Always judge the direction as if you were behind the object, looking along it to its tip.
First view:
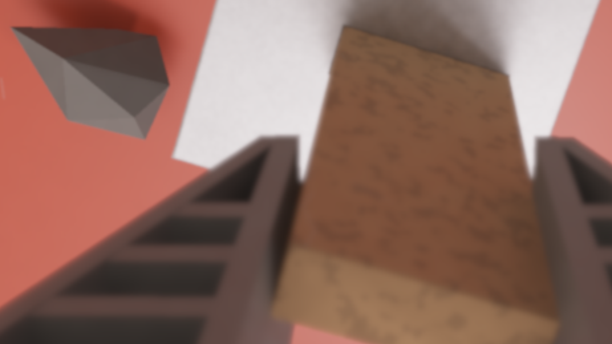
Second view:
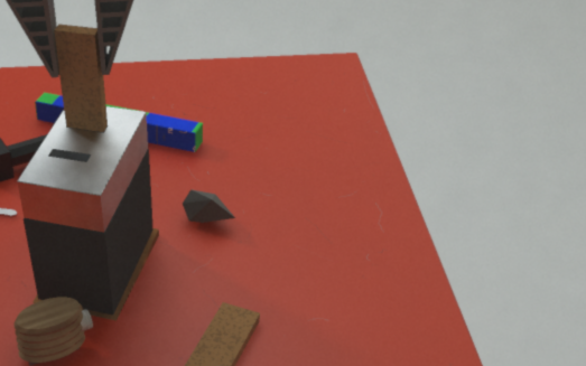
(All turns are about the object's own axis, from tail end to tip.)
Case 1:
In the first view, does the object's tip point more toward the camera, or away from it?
away

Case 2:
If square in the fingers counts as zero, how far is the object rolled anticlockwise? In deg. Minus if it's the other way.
-17

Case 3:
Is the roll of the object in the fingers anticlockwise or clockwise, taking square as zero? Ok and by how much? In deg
17° clockwise
